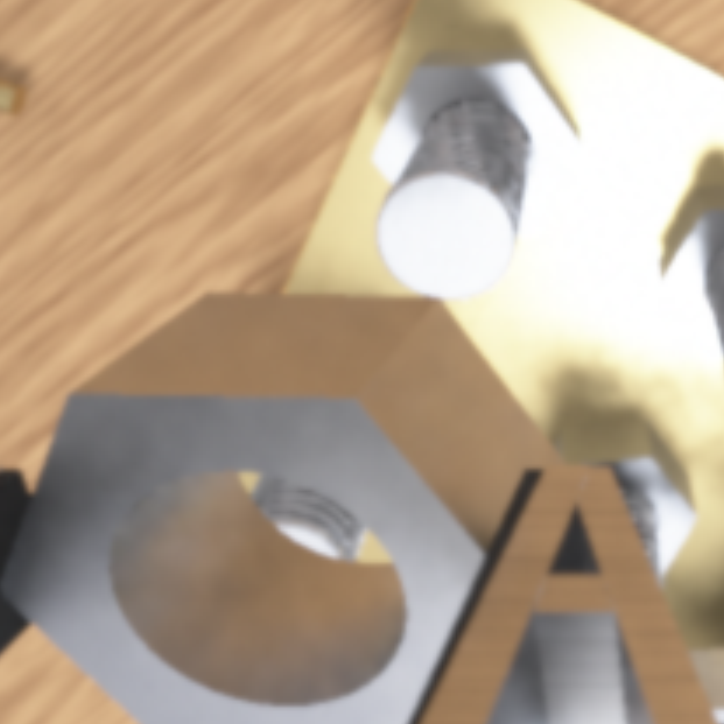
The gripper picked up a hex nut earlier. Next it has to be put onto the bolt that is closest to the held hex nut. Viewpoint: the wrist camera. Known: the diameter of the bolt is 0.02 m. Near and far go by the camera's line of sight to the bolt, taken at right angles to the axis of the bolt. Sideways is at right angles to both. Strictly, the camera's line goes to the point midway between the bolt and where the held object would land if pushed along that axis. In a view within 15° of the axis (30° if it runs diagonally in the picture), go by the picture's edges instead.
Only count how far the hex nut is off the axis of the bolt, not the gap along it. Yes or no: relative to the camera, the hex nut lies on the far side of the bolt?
No
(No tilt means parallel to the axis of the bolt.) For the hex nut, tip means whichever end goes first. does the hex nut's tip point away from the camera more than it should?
no
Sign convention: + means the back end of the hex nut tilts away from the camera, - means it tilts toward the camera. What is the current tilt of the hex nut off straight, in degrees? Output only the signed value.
+5
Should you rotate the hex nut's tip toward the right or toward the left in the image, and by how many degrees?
Toward the left, 10°
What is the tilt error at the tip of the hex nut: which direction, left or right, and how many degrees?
Right, 10°
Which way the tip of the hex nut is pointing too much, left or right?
It points too much to the right.
